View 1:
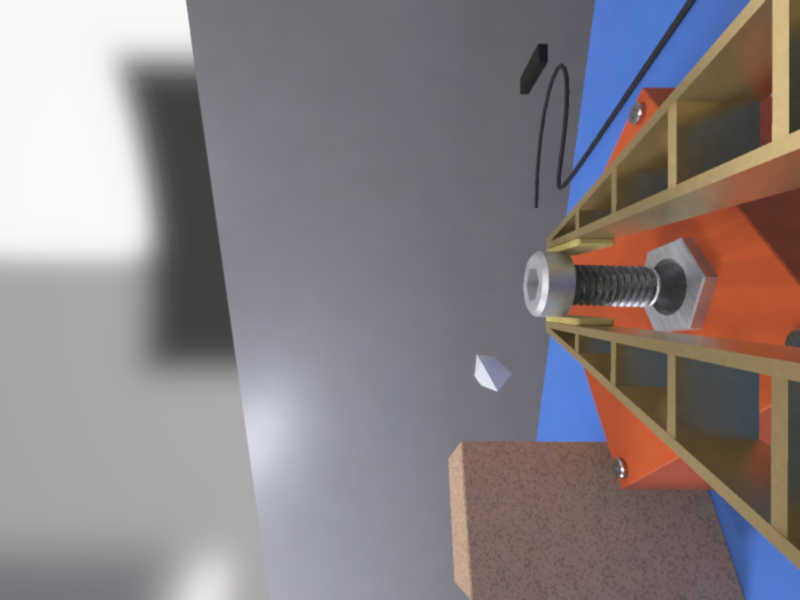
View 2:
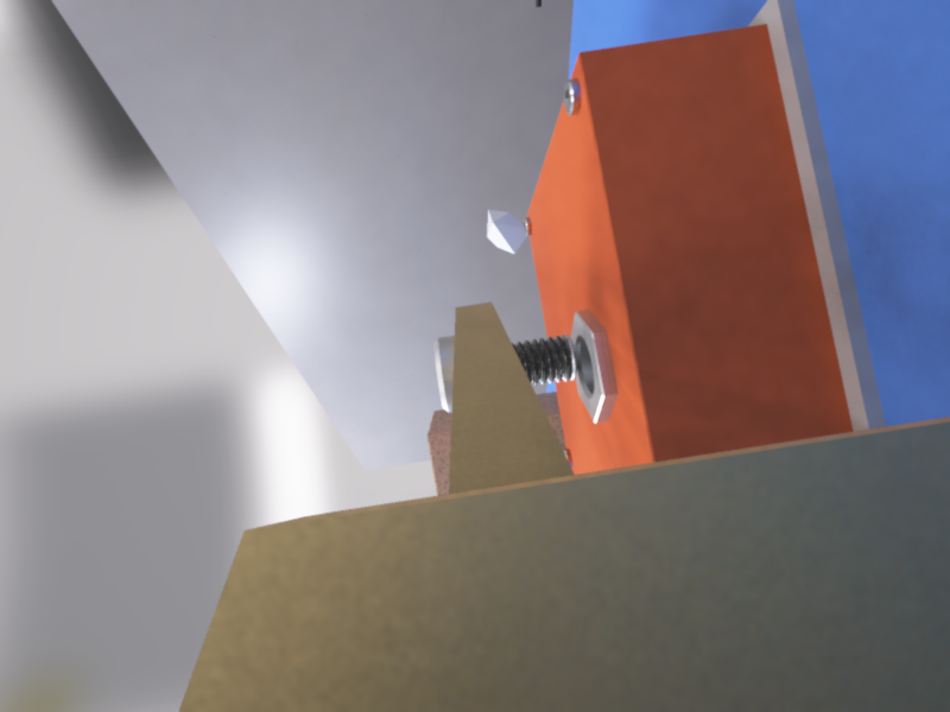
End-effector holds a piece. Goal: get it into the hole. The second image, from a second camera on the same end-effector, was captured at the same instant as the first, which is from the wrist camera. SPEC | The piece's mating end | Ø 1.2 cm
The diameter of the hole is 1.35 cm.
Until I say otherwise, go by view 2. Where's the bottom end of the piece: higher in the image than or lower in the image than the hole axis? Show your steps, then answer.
Tip at [570, 357], hole at [584, 367]
Gap along the axis ≈ 2.0 mm
Pushed straight in, it lands at [578, 355]
Its miss has a component of 12.0 px toward the top of the picture
Scale that way ≈ 4.11 px/mm
Offset = 12.0 / 4.11 = 2.9 mm
Answer: Higher

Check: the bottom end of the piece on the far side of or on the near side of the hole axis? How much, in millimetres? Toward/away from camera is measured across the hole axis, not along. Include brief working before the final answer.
View 2: tip at [570, 357], hole at [584, 367]
View 1: tip at [648, 286], hole at [666, 286]
Let g be the gap along the axis, d the offset away from view 2's camera, and s the offset downward in view 2
s ≈ -2.9 mm
In view 2 it looks 2.8 mm out along the axis: 0.97 g + 0.23 d = 2.8
In view 1 it looks 0.0 mm across the axis (down is positive): 0.63 d + 0.78 s = 0.0
Solving: g = 2.0 mm, d = 3.6 mm
Answer: Far side, 3.6 mm
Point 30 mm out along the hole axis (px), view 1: [556, 286]
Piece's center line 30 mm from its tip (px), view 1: [542, 284]
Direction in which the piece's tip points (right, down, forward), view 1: [1.00, 0.03, 0.00]
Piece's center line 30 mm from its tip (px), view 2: [450, 374]
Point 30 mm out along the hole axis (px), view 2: [460, 387]
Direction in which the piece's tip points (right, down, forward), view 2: [0.99, -0.14, 0.03]
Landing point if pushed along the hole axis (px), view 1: [655, 286]

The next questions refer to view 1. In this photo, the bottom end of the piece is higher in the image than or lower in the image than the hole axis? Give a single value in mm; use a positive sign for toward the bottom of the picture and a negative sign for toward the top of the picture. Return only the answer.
0.0
